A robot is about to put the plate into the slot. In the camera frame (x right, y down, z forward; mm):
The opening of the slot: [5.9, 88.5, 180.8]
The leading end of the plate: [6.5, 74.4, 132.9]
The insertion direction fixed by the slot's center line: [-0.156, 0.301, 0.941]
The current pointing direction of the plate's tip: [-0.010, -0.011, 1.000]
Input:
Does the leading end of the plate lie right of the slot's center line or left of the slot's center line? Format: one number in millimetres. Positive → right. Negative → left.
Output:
-7

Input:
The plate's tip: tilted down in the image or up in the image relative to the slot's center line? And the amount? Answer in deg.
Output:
18.4° up

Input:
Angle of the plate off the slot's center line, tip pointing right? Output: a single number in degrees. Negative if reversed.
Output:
8.0

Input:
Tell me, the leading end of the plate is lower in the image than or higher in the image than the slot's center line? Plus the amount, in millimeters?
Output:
1 mm lower
